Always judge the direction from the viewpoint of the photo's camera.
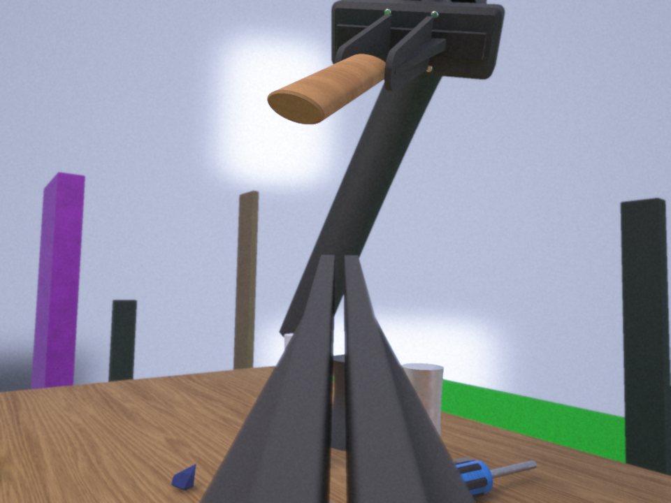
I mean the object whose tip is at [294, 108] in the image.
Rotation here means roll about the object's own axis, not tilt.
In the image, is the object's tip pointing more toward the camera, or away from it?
Toward
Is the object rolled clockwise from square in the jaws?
Yes
